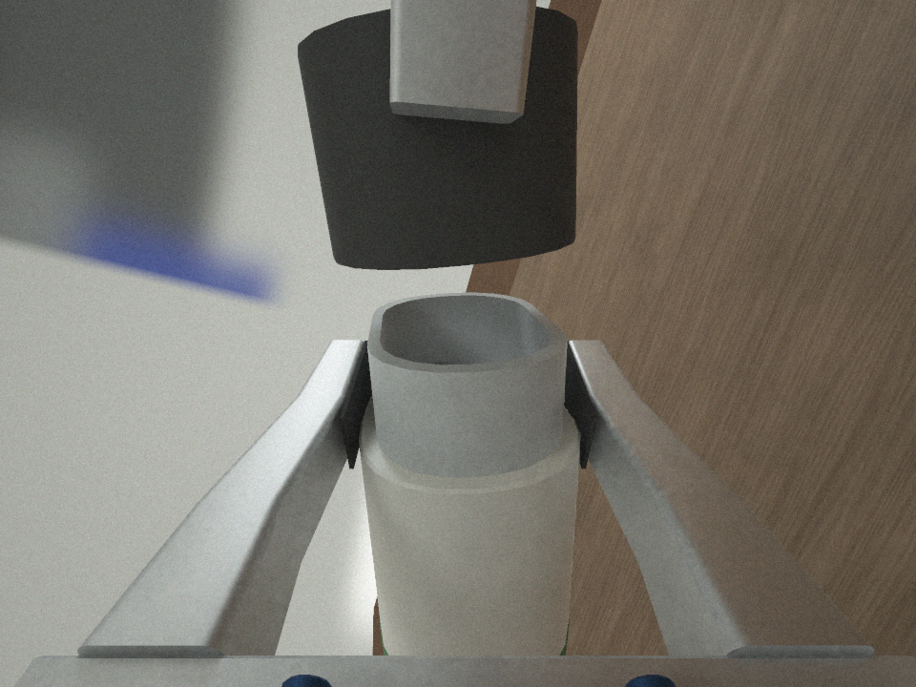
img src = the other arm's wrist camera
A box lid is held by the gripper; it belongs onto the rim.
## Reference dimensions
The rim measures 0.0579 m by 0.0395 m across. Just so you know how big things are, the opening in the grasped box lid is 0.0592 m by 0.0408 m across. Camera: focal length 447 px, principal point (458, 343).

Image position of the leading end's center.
(445, 239)

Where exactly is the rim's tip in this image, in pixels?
(459, 321)

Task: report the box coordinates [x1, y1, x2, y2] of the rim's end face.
[367, 292, 565, 372]

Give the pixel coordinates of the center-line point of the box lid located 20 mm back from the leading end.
(435, 131)

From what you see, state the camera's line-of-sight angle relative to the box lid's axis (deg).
83°

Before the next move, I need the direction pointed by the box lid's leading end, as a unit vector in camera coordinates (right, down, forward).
[0.08, 0.93, 0.35]

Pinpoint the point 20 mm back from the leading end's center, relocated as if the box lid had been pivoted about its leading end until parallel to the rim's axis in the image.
(441, 131)

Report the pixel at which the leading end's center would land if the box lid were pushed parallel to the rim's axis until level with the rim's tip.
(448, 325)

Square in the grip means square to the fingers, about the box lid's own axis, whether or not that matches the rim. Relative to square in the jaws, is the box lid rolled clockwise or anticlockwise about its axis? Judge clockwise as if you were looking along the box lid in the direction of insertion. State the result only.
Anticlockwise

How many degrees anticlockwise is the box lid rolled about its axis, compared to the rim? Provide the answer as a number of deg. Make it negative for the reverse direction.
3

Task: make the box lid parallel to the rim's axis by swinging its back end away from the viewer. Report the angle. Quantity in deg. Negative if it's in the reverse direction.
1

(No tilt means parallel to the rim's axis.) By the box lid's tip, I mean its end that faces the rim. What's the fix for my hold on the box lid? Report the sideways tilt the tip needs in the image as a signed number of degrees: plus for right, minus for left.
-3°

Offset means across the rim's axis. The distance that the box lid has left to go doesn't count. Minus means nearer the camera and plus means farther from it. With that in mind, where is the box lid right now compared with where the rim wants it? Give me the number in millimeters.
-2.8 mm

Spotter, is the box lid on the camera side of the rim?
Yes
